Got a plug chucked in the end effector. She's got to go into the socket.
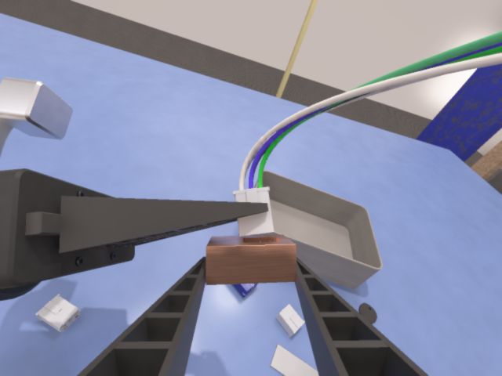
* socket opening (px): (260, 239)
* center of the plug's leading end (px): (256, 234)
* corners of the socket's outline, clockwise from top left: (242, 237), (276, 237), (281, 241), (243, 242)
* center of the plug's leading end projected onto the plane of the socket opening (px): (256, 238)

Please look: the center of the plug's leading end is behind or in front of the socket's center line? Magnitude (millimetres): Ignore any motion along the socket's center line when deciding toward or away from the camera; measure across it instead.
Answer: Can't tell exactly from this view: probably between 4.0 mm in front and 10.0 mm behind. I'd look again from closer, or from another side.

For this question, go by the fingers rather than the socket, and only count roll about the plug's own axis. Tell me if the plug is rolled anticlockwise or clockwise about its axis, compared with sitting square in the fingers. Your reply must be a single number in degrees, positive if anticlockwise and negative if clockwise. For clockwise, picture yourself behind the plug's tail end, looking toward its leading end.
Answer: -5

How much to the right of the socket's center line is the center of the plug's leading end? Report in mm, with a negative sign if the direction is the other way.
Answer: -2.4

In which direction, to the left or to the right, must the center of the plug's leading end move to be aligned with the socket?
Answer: right

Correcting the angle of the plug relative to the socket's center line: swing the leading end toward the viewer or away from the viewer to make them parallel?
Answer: away

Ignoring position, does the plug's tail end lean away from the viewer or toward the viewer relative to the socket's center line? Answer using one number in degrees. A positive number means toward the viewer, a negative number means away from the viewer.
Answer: -9

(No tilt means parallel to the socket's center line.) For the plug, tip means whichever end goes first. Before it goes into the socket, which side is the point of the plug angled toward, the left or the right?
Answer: It's angled toward the right.

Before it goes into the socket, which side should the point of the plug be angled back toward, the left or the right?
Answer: It should be angled back toward the left.
